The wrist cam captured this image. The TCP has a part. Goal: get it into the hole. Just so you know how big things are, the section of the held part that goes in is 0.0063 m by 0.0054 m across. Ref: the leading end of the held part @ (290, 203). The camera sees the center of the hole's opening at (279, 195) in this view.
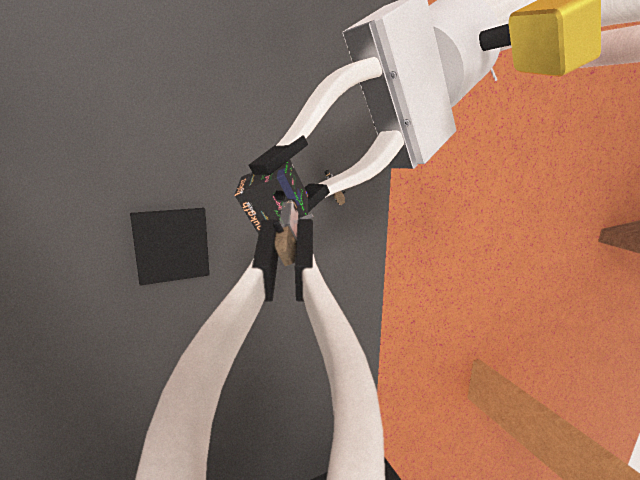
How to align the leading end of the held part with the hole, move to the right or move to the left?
Left
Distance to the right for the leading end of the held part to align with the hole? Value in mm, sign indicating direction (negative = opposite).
-6.2
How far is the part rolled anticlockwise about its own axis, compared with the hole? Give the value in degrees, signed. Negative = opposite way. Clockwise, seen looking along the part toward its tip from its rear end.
-1
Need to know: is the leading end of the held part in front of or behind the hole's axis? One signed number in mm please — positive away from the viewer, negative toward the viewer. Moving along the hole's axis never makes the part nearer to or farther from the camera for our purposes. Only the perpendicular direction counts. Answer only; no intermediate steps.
-2.6
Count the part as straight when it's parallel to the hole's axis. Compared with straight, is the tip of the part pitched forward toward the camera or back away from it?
The tip is pitched back away from the camera.
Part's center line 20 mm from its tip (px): (289, 222)
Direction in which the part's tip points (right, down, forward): [-0.03, -0.51, 0.86]
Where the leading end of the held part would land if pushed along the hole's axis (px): (291, 193)
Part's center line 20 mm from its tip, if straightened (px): (288, 224)
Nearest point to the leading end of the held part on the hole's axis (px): (277, 206)
